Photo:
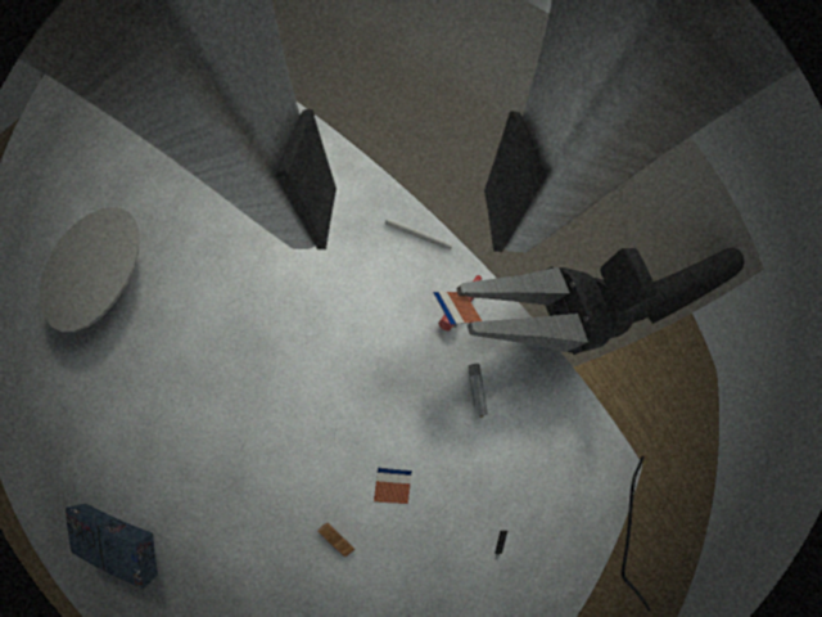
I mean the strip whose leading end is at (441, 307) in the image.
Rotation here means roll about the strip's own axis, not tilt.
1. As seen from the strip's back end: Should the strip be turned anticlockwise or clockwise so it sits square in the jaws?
Anticlockwise
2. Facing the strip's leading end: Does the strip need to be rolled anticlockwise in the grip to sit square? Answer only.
No
